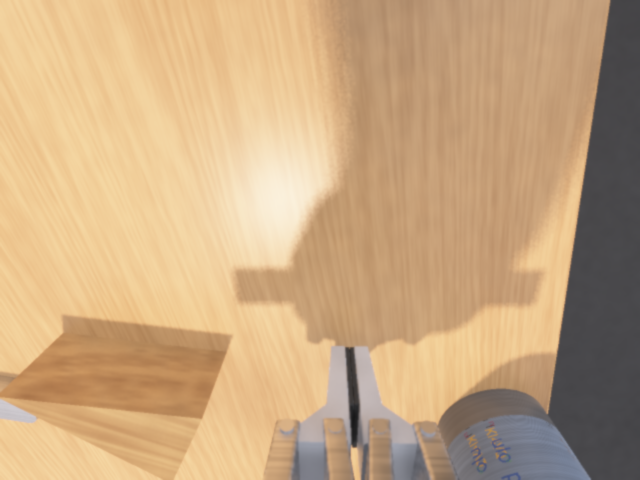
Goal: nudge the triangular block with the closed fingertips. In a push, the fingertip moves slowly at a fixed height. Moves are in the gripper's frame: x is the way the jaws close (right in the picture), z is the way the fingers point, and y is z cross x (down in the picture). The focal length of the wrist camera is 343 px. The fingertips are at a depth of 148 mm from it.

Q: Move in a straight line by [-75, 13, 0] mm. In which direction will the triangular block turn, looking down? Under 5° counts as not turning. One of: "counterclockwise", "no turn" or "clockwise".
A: counterclockwise

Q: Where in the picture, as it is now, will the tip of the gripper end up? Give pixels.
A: [181, 386]

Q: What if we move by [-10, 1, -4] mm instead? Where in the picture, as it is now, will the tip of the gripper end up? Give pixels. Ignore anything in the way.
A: [326, 375]

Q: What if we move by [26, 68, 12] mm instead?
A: [391, 445]
